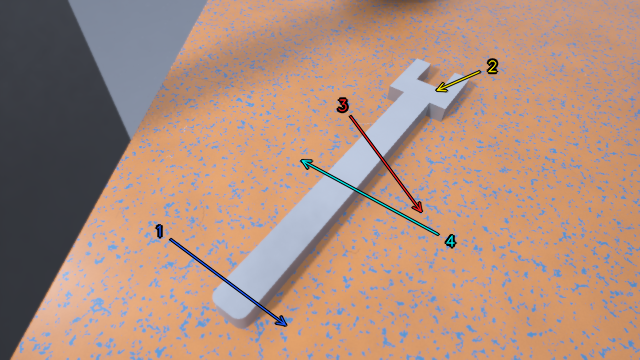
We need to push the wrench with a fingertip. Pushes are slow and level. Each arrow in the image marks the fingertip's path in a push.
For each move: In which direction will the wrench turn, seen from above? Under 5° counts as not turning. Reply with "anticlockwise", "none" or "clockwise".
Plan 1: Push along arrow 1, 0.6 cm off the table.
anticlockwise
